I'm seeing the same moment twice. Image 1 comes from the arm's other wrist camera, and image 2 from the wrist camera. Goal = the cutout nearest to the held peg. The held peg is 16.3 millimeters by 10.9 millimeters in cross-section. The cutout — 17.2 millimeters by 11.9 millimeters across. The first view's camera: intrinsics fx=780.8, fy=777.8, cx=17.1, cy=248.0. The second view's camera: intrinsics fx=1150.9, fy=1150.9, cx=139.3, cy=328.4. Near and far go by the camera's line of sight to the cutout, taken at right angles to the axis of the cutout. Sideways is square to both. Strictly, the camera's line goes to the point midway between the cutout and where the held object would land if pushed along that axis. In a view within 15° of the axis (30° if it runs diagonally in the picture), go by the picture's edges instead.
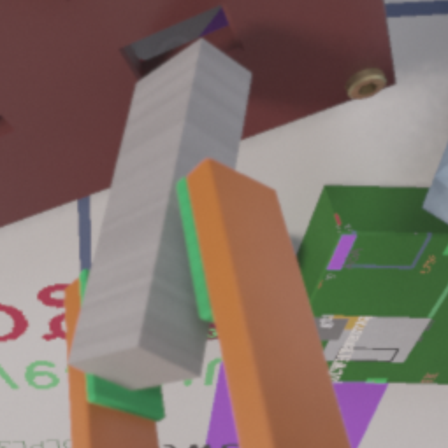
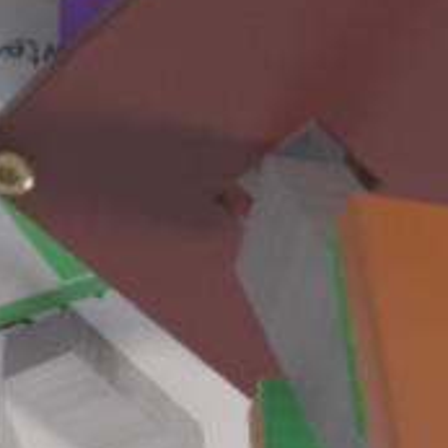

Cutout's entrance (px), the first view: (182, 50)
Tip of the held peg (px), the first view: (192, 78)
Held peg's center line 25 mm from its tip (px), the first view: (166, 202)
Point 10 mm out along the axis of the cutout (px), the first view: (194, 95)
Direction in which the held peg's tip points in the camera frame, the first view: [0.26, -0.87, 0.43]
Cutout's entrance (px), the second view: (295, 190)
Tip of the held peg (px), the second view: (290, 218)
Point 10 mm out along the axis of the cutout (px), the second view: (291, 235)
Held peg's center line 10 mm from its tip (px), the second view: (312, 256)
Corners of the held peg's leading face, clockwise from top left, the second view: (267, 155), (347, 166), (311, 277), (234, 268)
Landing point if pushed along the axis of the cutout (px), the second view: (293, 190)
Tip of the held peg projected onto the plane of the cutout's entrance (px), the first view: (184, 50)

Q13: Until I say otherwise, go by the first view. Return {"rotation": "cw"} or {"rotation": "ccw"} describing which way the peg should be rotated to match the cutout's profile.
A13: {"rotation": "cw"}

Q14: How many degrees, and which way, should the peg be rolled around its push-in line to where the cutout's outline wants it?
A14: 31° clockwise.

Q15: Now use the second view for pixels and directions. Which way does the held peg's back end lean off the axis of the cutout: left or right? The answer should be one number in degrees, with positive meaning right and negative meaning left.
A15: 19

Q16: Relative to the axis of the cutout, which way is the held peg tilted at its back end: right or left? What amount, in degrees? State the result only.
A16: 19° right
